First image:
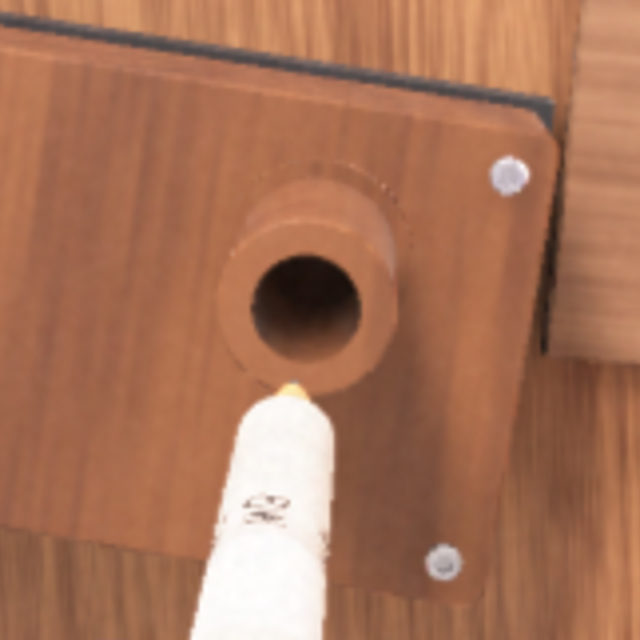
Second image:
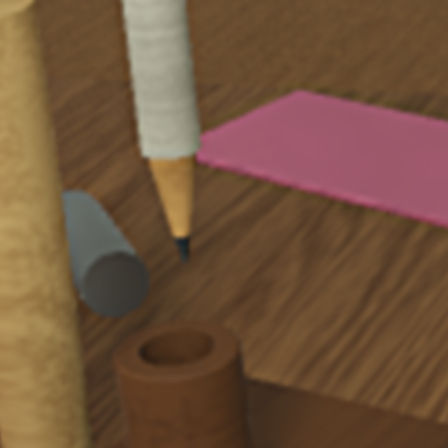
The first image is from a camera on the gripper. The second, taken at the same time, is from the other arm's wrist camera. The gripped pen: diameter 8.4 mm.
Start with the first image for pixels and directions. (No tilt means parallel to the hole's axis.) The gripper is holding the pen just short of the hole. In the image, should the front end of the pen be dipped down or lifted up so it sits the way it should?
down
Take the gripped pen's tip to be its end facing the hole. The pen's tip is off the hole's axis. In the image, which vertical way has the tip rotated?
Up
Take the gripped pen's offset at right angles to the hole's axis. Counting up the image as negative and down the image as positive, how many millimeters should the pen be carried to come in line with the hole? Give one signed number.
-4.5 mm
